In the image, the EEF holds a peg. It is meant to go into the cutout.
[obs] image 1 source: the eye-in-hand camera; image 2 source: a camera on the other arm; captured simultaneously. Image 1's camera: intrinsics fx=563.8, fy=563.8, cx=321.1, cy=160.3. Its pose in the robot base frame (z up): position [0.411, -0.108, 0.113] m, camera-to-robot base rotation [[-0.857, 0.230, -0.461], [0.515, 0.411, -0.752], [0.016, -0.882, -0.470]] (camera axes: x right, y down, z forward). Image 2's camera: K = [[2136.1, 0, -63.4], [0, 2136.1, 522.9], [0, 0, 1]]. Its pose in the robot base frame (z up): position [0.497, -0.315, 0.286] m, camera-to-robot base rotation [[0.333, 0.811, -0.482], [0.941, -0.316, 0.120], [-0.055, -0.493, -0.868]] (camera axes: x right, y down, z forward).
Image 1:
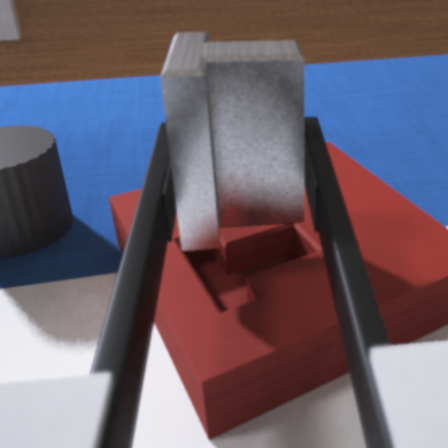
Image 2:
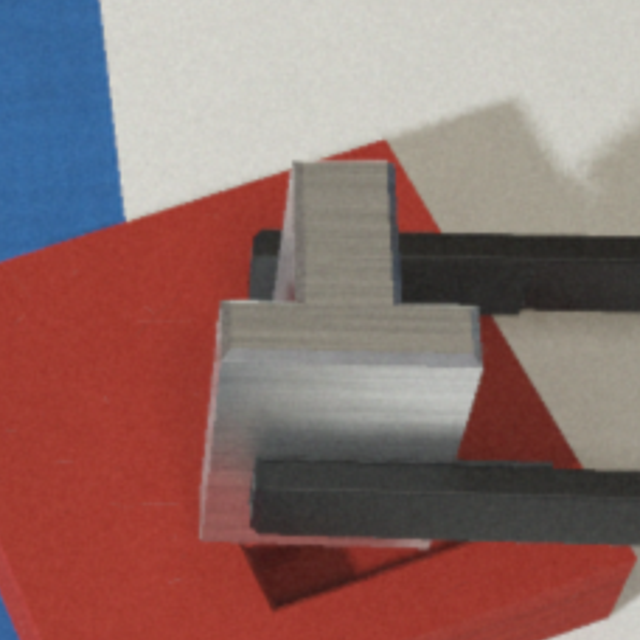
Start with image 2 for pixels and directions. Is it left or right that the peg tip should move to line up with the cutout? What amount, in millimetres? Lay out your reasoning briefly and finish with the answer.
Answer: Bottom at (311, 453), cutout at (333, 477)
Gap along the axis ≈ 9.5 mm
Pushed straight in, it lands at (304, 487)
Its miss has a component of 26.0 px left
Scale that way ≈ 7.05 px/mm
Offset = 26.0 / 7.05 = 3.7 mm
=> Right, 3.7 mm

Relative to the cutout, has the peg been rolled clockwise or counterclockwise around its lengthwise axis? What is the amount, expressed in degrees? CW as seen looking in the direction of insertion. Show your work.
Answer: Across its bottom, its midline runs from (209, 450) to (413, 456)
Matched to the cutout, that would run from (217, 485) to (403, 422)
So it's rolled about 23° clockwise
=> Clockwise, 23°

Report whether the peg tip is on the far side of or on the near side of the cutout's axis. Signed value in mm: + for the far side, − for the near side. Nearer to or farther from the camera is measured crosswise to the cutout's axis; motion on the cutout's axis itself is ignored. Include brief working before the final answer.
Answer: Image 2: bottom at (311, 453), cutout at (333, 477)
Image 1: bottom at (245, 215), cutout at (254, 252)
Let g be the gap along the axis, d the offset away from image 2's camera, and s the offset to the right in image 2
s ≈ -3.7 mm
In image 2 it looks 2.7 mm out along the axis: 0.52 g + 0.85 d + 0.01 s = 2.7
In image 1 it looks 10.0 mm out along the axis: 0.8 g - 0.11 d - 0.59 s = 10.0
Solving: g = 9.4 mm, d = -2.5 mm
=> -2.5

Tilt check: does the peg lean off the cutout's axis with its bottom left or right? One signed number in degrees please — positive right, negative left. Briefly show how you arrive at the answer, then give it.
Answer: Bottom at (311, 453)
30 mm back along its center line: (333, 331)
If it were straight, that would be at (333, 331)
The difference has a component of 0.0 px left
At about 7.93 px/mm, that's 0.0 / 7.93 = 0.0 mm
Its tail end leans asin(0.0 / 30) = 0° that way
=> 0
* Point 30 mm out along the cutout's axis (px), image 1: (249, 154)
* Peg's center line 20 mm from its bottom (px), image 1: (241, 149)
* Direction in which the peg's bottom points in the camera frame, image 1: [-0.02, 0.88, 0.47]
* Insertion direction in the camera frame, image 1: [-0.02, 0.88, 0.47]
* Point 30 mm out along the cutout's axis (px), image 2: (357, 360)
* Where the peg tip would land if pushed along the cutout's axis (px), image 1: (246, 244)

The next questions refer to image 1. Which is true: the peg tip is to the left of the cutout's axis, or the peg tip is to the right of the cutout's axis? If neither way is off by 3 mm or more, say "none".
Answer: none
